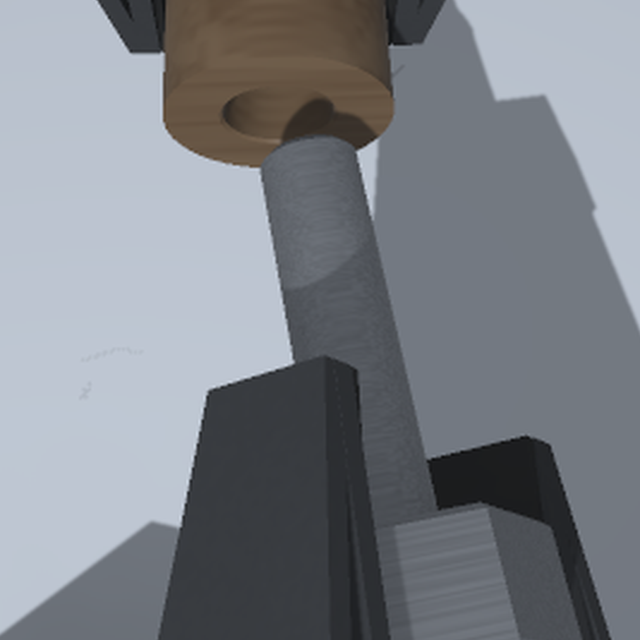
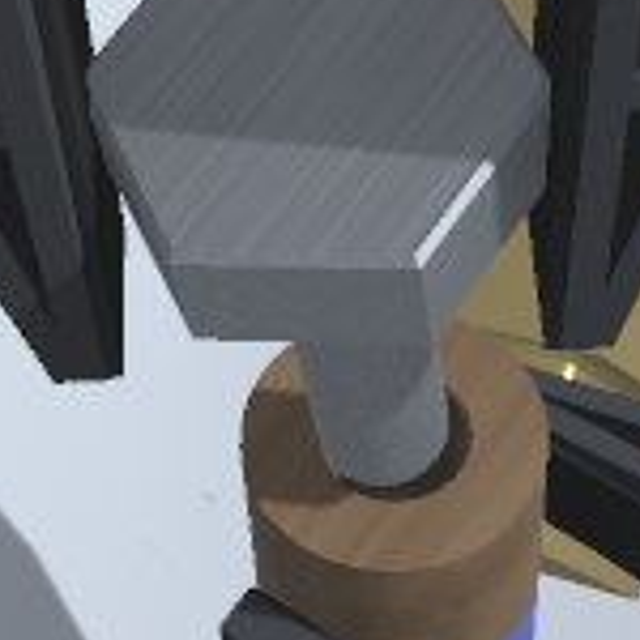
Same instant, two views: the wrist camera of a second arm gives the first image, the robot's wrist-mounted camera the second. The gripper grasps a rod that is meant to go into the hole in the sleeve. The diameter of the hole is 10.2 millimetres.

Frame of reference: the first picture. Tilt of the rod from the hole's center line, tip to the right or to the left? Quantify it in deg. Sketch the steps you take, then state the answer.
Tip at [306, 154]
30 mm back along its center line: [378, 510]
If it were straight, that would be at [322, 518]
The difference has a component of 55.8 px to the right
At about 13.42 px/mm, that's 55.8 / 13.42 = 4.2 mm
Its tail end leans asin(4.2 / 30) = 8° that way, so its tip points to the left
=> 8° left

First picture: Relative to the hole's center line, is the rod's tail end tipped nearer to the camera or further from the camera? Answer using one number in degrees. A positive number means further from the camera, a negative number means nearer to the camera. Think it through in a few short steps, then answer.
If it were straight, the rod would be seen about 63° from end-on
It's seen about 63° from end-on
Its tail end leans 63 - 63 = 0°
=> 0

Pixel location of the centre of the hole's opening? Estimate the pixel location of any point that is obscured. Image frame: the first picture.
[278, 115]

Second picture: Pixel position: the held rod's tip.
[384, 429]

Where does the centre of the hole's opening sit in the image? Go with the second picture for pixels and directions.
[394, 434]

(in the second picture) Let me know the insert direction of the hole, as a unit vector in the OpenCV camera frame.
[0.00, 0.62, 0.78]

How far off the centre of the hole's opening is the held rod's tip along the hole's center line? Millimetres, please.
4.5 mm

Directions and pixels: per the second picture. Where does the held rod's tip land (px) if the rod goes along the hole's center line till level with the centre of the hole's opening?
[385, 465]

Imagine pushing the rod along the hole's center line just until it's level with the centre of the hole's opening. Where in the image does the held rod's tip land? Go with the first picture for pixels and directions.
[304, 109]

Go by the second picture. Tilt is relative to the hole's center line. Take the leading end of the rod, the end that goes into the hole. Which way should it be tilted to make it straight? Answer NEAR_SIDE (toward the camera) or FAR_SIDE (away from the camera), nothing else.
NEAR_SIDE

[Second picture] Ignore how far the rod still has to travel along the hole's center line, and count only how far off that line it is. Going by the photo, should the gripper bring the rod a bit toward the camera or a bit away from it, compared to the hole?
A bit away from the camera, 2.4 mm.

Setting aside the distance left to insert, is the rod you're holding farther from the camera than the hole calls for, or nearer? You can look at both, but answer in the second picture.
Nearer
